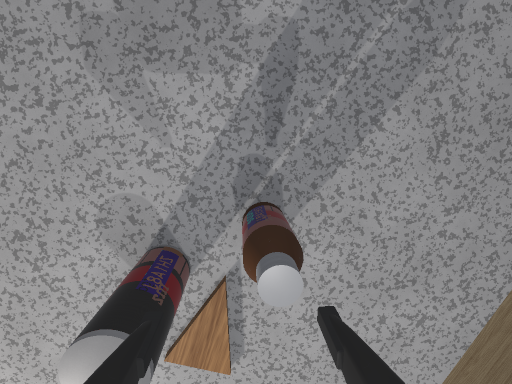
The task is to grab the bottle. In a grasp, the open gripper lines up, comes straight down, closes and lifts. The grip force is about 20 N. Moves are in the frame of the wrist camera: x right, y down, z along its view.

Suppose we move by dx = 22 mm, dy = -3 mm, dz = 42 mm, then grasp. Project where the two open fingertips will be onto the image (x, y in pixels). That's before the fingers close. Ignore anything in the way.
(222, 282) and (337, 279)

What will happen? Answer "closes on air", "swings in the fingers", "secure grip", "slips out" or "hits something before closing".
secure grip

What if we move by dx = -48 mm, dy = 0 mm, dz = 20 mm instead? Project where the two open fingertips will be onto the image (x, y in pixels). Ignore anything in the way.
(88, 301) and (222, 297)

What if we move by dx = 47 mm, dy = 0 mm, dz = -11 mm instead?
(265, 330) and (428, 324)
